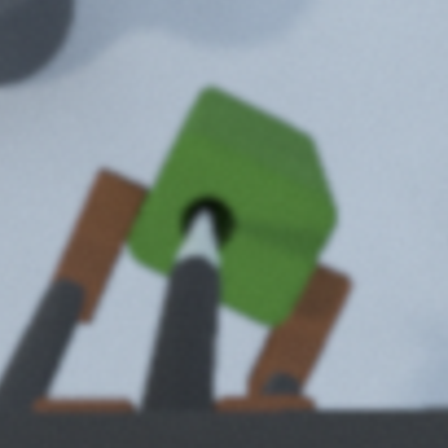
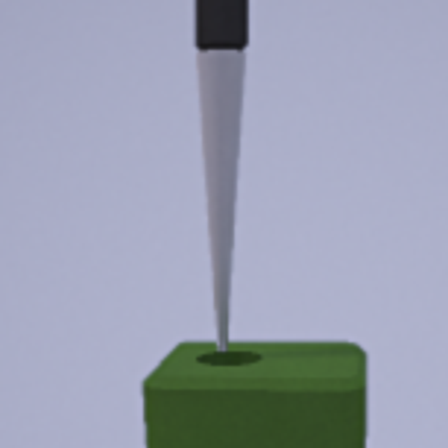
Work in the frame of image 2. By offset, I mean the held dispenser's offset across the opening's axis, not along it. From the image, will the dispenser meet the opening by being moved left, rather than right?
No
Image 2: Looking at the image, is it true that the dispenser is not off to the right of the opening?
Yes
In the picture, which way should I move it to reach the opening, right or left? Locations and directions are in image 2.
right
